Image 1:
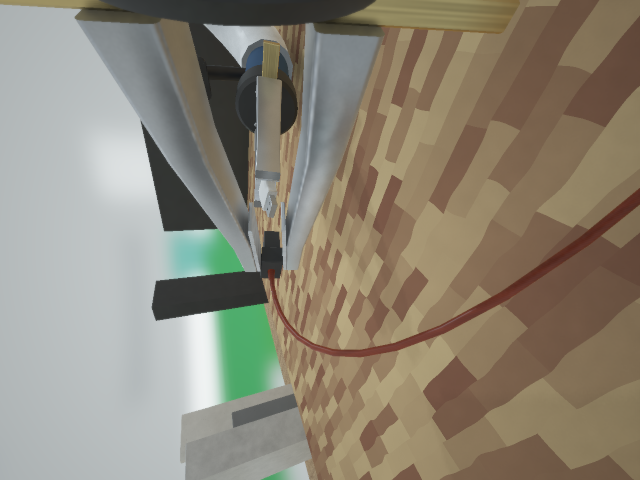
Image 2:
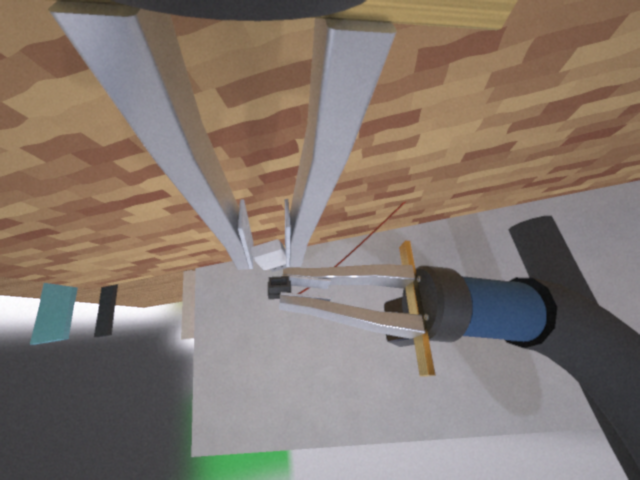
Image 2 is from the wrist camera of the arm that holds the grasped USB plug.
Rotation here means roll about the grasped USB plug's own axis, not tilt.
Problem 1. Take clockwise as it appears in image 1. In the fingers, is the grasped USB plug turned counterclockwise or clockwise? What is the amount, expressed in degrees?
12 degrees clockwise
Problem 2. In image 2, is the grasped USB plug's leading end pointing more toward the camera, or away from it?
away
